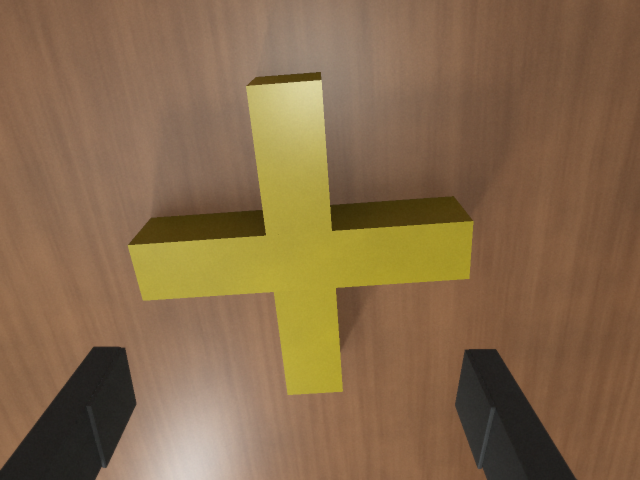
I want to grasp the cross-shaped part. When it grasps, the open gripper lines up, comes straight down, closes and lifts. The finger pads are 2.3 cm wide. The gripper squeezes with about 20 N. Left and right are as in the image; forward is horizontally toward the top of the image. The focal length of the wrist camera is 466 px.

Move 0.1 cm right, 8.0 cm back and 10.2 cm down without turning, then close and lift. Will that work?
Yes

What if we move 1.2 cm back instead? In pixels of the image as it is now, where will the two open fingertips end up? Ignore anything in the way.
[137, 404] and [454, 405]

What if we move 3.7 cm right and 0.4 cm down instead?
[253, 366] and [570, 367]

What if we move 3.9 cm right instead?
[258, 375] and [584, 377]

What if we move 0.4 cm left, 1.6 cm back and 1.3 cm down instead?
[141, 387] and [432, 389]

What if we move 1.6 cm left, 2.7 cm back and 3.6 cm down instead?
[135, 366] and [387, 367]

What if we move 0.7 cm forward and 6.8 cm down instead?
[185, 255] and [419, 257]
